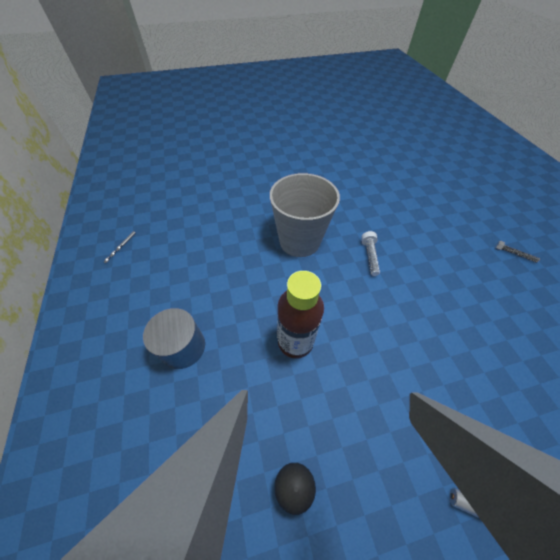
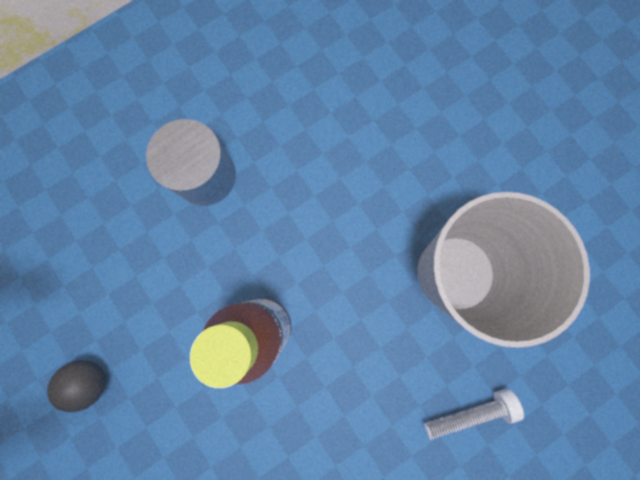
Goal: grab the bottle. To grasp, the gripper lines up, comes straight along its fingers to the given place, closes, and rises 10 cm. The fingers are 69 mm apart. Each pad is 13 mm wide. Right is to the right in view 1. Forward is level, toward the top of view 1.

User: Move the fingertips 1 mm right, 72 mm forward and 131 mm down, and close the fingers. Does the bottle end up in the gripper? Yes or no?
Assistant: No

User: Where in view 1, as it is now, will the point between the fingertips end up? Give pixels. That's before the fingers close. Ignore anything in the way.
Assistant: (301, 346)

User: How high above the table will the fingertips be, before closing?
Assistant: 64 mm

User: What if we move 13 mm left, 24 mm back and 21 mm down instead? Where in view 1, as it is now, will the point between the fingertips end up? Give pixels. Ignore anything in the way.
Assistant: (297, 471)

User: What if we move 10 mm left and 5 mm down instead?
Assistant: (303, 406)

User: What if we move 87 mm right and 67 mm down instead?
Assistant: (449, 422)

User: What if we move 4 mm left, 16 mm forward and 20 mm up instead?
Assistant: (322, 352)
